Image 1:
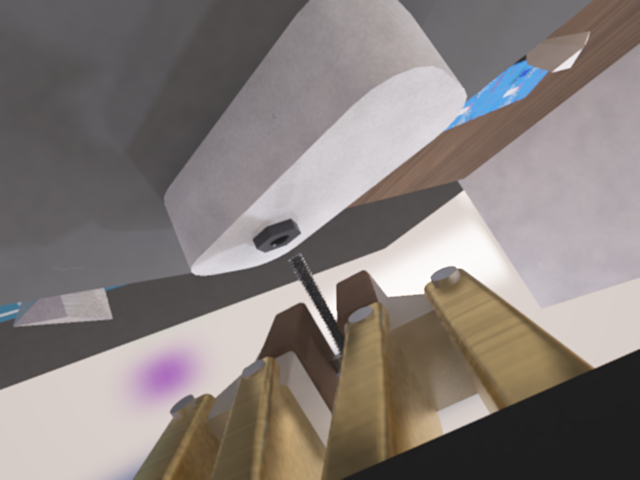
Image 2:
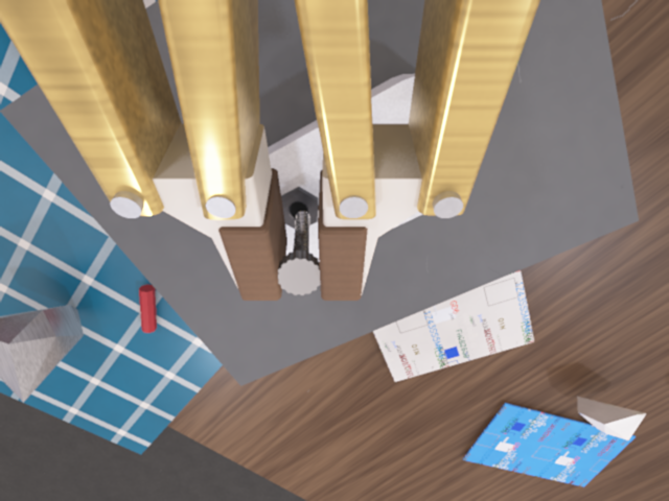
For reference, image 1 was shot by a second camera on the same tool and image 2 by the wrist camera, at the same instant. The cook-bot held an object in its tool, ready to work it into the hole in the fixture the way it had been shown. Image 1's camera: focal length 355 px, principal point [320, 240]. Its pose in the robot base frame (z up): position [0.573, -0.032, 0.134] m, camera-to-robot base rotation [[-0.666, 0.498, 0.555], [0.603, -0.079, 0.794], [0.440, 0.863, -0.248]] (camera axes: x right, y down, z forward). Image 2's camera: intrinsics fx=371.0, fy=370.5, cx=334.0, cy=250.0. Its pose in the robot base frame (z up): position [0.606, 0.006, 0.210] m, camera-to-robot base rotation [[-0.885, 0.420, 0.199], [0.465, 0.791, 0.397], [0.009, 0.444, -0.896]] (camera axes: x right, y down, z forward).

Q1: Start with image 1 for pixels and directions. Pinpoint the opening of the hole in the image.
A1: [279, 241]

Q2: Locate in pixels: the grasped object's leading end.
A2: [294, 257]

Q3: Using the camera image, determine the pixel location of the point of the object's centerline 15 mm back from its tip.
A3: [323, 308]

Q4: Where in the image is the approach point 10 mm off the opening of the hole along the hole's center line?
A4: [295, 274]

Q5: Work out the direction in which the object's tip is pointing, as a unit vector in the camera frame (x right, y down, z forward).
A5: [-0.49, -0.85, 0.18]

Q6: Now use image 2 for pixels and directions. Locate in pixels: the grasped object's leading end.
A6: [302, 216]

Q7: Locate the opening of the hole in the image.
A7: [298, 210]

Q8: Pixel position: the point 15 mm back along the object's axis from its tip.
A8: [301, 243]

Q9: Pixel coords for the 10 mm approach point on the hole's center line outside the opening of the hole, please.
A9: [295, 223]

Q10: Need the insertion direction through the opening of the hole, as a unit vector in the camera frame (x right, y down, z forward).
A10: [-0.01, -0.44, 0.90]

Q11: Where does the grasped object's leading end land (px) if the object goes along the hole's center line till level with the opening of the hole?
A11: [304, 209]

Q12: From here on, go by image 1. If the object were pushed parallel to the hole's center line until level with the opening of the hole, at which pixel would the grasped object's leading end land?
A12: [285, 237]

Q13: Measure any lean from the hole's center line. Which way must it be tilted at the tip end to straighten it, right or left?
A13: right

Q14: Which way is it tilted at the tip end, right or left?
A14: left

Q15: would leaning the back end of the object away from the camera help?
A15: no

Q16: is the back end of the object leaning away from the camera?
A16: yes

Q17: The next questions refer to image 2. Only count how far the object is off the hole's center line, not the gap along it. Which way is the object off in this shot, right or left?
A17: It's off to the right.
